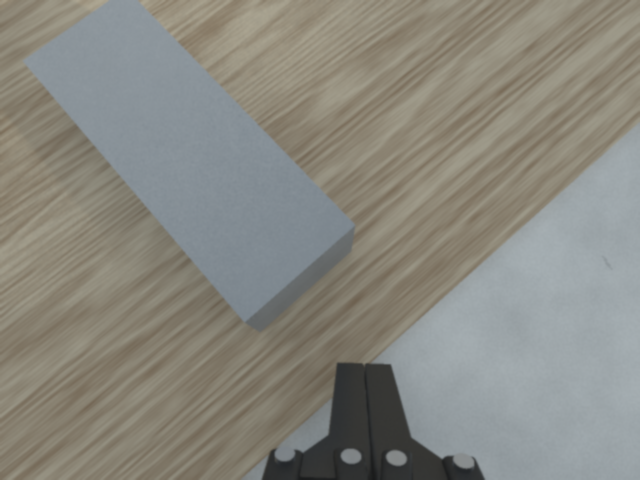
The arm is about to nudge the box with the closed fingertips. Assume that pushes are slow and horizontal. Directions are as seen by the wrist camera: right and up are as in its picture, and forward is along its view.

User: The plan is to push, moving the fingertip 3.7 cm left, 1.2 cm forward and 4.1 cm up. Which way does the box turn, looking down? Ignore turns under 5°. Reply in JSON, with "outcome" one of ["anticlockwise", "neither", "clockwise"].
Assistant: {"outcome": "neither"}
